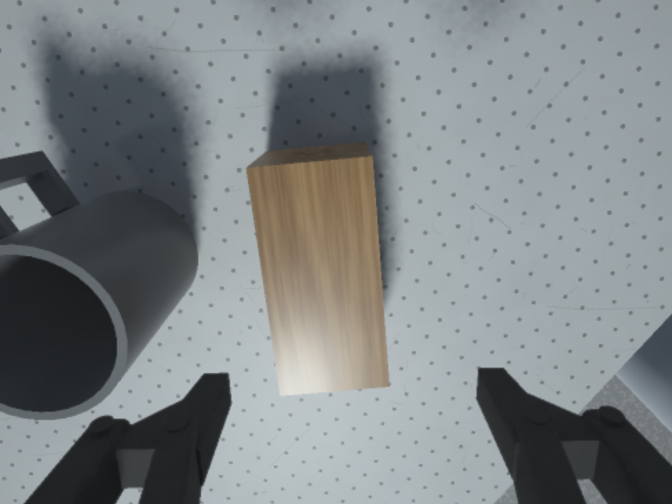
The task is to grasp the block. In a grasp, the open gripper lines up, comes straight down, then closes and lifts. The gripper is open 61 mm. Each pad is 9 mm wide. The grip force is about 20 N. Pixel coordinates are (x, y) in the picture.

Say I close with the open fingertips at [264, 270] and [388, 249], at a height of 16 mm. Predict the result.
It's held firmly, and lifts cleanly.
